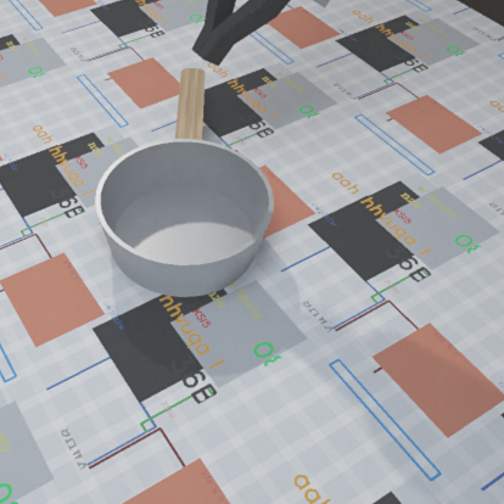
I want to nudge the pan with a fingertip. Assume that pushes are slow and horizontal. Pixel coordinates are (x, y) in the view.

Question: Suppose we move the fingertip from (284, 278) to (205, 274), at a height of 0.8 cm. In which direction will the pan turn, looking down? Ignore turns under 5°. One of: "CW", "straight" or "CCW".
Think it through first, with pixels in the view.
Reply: In the view, it goes mostly left.
The center of mass is at (184, 216). Projected to the push's height, it's at (183, 223).
The push's line passes below the center of mass.
Pushing left, below the center of mass, turns it clockwise.
Answer: CW
